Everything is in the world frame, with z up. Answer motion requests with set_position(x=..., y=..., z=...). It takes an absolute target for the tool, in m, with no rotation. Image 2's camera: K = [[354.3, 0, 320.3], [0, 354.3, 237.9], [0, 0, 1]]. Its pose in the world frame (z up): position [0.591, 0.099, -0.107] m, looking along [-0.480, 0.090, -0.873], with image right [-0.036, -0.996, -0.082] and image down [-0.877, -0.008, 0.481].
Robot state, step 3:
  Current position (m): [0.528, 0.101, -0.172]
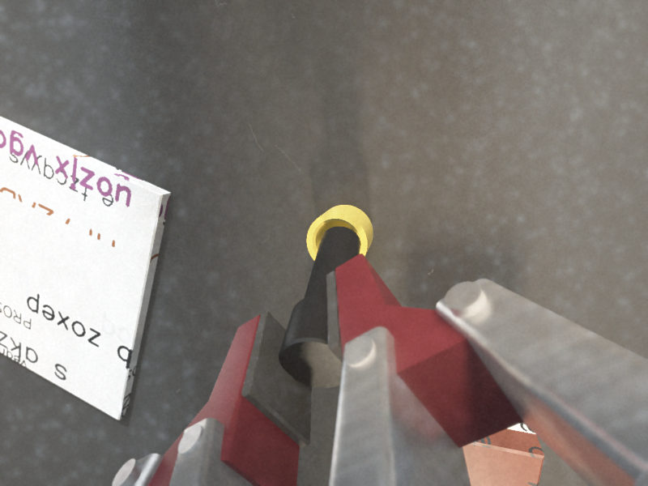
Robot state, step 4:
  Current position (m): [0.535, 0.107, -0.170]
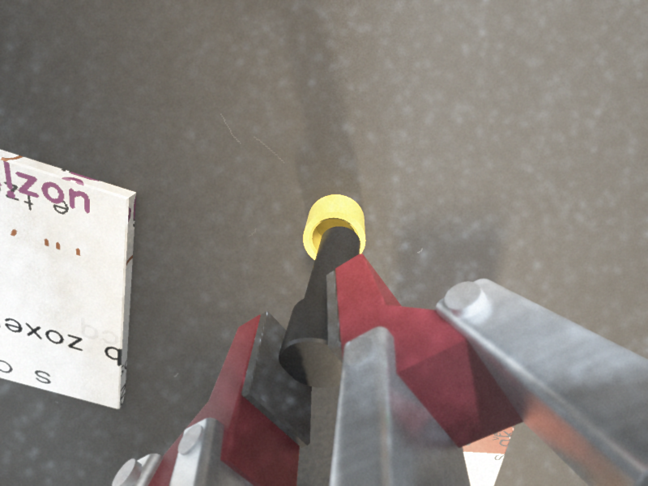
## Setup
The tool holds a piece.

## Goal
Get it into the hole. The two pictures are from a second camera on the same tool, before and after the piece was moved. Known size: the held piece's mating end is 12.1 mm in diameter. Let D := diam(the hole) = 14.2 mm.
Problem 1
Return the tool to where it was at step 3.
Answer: set_position(x=0.528, y=0.101, z=-0.172)
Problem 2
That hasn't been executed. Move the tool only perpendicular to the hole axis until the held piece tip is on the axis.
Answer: set_position(x=0.533, y=0.109, z=-0.170)
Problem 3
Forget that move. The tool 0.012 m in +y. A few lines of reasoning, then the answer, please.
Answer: Now at [0.535, 0.107, -0.170]
Move by [0.000, 0.012, 0.000]
x: 0.535 + 0.000 = 0.535
y: 0.107 + 0.012 = 0.119
z: -0.170 + 0.000 = -0.170
=> set_position(x=0.535, y=0.119, z=-0.170)
